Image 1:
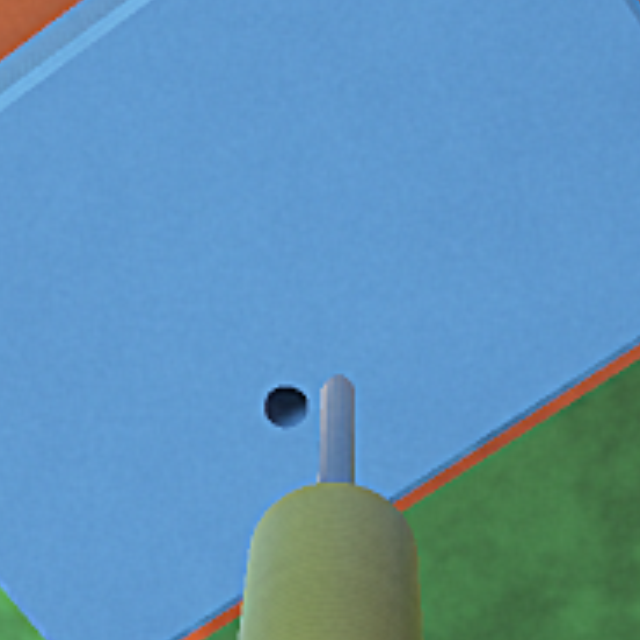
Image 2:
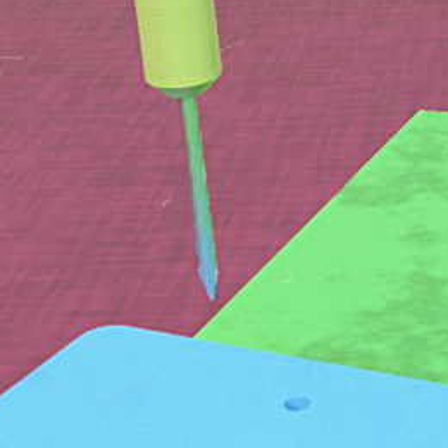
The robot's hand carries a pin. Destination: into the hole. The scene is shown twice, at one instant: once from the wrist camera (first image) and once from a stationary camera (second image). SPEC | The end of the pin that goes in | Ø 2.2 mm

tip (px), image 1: x=339, y=375
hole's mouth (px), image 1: x=286, y=407
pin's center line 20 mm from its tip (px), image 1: x=335, y=492
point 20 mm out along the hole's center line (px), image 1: x=281, y=518
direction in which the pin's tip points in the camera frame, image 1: [0.03, -0.39, 0.92]
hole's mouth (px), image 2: x=296, y=403
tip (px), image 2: x=211, y=298
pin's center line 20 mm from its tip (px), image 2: x=192, y=147
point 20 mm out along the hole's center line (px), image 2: x=282, y=256
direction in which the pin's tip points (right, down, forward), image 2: [0.09, 0.94, 0.33]
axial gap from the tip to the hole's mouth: 15.3 mm
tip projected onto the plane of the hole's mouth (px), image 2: x=224, y=410
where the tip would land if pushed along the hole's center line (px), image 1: x=336, y=302

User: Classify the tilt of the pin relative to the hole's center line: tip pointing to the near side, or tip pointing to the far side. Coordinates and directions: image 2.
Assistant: far side

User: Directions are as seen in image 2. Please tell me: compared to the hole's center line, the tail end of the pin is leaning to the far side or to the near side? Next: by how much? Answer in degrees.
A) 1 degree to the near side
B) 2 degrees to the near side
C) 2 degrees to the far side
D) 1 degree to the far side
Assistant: B

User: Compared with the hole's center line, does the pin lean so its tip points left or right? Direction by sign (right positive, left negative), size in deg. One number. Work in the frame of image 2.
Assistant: 1

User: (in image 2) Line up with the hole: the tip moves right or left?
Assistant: right
